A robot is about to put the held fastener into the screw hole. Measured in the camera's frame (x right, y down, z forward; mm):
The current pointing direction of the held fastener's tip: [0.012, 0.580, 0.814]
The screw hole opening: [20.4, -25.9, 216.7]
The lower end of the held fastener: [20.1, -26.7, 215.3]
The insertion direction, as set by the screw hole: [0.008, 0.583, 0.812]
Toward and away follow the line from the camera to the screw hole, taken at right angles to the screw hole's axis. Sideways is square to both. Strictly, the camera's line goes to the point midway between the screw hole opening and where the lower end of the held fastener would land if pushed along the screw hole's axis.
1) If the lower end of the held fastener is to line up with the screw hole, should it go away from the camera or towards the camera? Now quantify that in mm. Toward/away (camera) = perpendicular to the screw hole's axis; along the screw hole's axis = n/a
Away, 0.2 mm

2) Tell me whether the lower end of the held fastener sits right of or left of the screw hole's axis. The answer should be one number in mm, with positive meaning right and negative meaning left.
-0.2

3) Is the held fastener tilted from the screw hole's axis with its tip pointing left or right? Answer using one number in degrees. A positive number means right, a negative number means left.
0
